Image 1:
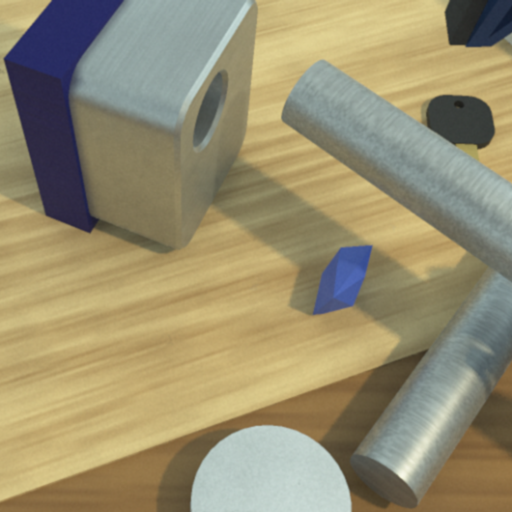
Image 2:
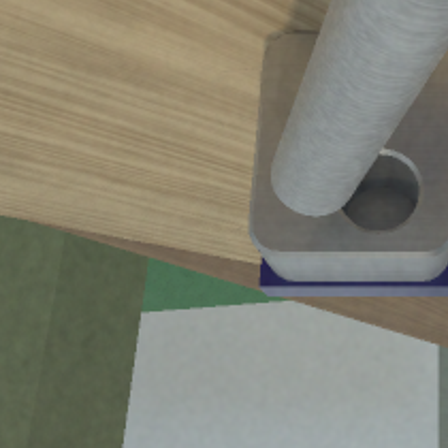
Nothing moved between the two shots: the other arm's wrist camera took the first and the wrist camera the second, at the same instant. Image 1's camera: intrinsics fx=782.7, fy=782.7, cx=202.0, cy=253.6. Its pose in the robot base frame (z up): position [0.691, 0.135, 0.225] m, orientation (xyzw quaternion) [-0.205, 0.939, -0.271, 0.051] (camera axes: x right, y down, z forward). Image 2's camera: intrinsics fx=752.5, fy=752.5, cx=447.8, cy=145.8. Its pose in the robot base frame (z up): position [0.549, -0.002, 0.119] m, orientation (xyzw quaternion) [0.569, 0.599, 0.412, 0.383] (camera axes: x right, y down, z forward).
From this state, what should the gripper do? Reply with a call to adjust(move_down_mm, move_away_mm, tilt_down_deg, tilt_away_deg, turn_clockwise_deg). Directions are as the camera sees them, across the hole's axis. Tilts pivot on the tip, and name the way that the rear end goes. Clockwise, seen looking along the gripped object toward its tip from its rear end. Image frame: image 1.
adjust(14.1, -7.5, -15, 8, 0)

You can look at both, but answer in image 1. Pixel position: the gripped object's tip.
[304, 91]

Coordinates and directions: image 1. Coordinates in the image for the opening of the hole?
[211, 111]

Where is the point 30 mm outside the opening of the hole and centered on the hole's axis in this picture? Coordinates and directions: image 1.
[307, 145]

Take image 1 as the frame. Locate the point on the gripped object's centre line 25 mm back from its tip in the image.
[374, 139]

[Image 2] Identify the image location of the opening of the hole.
[378, 190]

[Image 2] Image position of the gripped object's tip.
[313, 175]

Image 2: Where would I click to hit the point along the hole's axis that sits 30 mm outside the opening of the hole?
[375, 152]

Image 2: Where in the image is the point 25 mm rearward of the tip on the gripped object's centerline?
[334, 133]

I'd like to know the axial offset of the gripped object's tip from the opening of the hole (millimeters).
23

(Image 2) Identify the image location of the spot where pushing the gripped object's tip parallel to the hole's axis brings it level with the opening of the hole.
[322, 202]

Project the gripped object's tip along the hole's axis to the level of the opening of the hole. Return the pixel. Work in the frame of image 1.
[232, 67]
